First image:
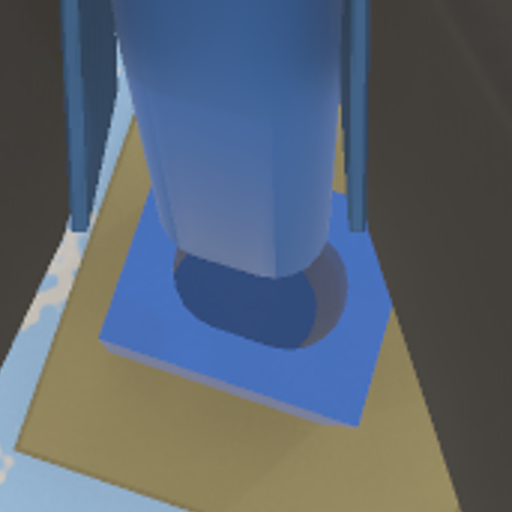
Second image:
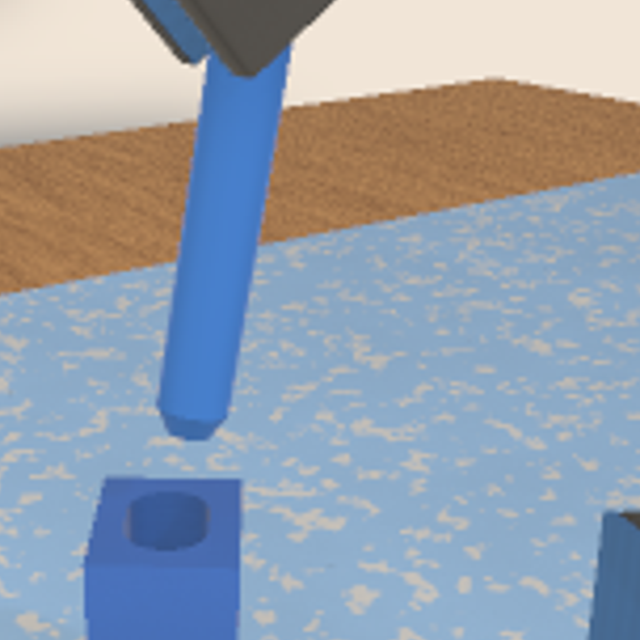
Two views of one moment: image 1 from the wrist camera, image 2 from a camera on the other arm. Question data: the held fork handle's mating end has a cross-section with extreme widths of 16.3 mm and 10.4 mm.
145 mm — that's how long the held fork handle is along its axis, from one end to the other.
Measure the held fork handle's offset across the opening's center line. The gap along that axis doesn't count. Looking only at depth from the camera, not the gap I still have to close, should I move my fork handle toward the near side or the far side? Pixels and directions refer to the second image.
Toward the near side.

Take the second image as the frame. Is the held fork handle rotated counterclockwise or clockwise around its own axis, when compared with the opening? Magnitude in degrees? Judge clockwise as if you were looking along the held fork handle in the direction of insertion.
0°

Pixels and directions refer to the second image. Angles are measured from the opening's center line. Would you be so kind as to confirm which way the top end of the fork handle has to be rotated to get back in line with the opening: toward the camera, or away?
Toward

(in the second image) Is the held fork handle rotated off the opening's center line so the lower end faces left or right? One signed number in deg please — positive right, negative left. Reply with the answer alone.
-9

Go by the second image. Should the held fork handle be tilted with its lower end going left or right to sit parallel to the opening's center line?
right

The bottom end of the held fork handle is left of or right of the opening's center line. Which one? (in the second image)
right

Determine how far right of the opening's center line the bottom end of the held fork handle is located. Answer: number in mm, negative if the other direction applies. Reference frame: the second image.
3
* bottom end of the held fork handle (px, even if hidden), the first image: x=244, y=225
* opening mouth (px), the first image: x=260, y=277
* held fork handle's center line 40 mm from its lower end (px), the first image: x=232, y=70
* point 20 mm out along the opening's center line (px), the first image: x=274, y=260
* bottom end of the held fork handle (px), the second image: x=189, y=430
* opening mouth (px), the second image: x=167, y=519
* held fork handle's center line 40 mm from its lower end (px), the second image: x=235, y=139
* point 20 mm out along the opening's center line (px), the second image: x=166, y=391
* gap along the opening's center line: 13 mm
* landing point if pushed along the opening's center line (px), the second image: x=188, y=509
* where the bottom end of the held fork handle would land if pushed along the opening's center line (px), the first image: x=238, y=238
